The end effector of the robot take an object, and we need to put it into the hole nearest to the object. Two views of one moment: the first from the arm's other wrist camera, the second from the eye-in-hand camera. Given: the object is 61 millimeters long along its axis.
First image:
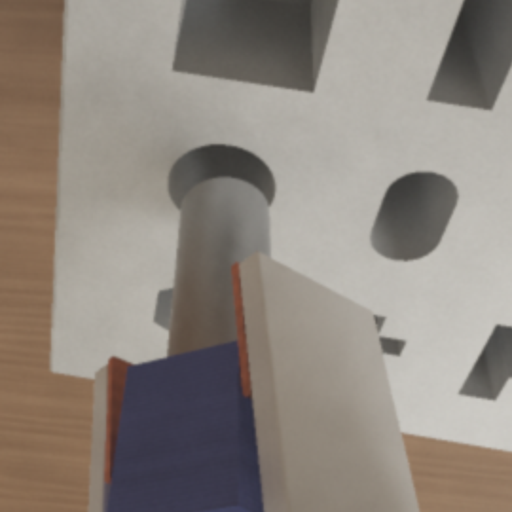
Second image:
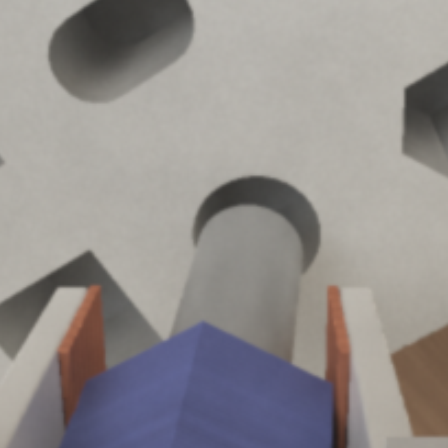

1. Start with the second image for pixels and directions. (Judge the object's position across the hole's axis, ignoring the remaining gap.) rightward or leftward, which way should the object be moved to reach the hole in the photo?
rightward
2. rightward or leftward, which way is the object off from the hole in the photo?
leftward
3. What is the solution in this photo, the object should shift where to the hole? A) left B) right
B
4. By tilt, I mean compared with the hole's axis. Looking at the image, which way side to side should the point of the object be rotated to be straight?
Left
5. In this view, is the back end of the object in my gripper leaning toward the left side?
Yes
